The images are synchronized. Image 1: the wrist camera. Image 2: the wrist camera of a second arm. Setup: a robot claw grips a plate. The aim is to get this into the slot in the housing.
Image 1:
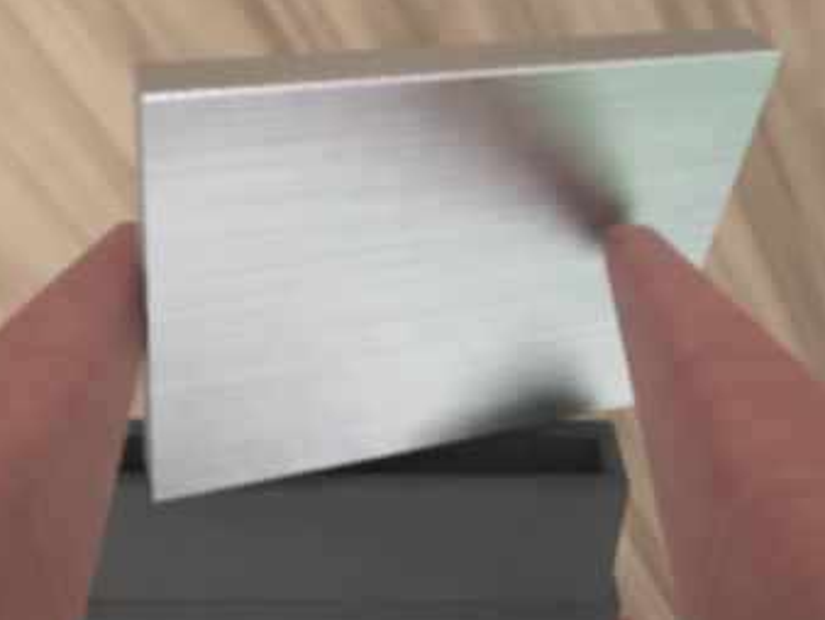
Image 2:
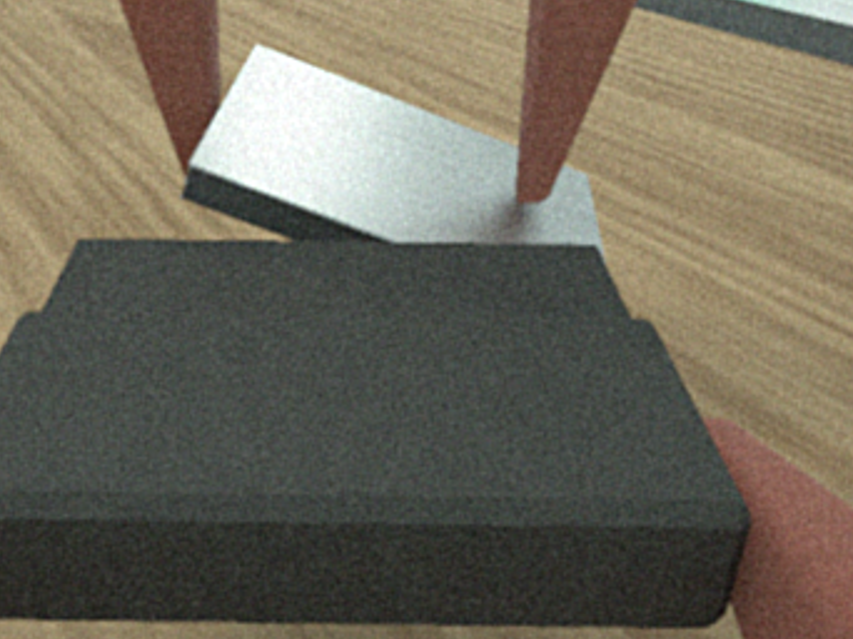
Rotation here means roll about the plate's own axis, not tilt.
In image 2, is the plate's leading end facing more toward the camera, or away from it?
Toward
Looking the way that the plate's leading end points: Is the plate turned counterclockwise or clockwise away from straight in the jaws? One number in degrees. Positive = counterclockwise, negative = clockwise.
19.3
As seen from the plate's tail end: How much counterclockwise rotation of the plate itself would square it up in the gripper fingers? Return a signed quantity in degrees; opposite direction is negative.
-19.3
